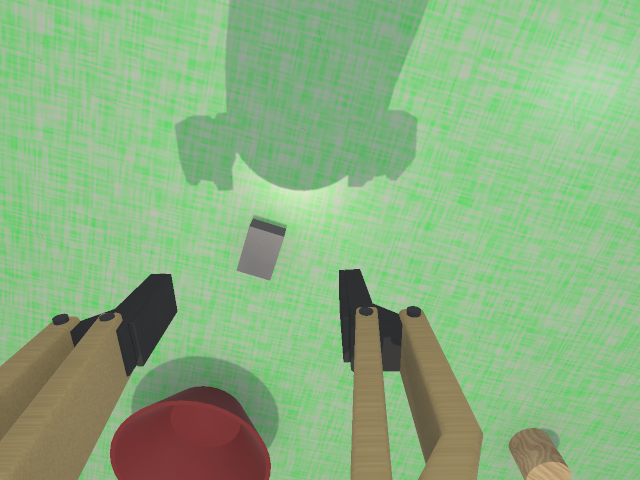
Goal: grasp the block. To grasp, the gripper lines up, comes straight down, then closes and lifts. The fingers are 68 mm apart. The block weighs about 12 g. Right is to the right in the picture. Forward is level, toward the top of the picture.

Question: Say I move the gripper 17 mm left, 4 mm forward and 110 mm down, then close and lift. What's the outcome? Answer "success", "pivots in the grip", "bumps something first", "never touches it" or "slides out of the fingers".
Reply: never touches it

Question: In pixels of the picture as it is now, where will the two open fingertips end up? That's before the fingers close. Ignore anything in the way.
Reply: [203, 207] and [306, 204]

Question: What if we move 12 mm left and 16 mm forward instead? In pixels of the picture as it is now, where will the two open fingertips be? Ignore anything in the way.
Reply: [140, 256] and [310, 252]

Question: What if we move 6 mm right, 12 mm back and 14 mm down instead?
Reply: [201, 301] and [351, 297]

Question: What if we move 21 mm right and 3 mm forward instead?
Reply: [226, 287] and [391, 283]

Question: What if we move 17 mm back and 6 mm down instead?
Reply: [183, 320] and [337, 317]

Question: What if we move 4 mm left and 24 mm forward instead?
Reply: [156, 237] and [329, 233]

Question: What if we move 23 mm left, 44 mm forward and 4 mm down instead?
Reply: [104, 187] and [280, 182]
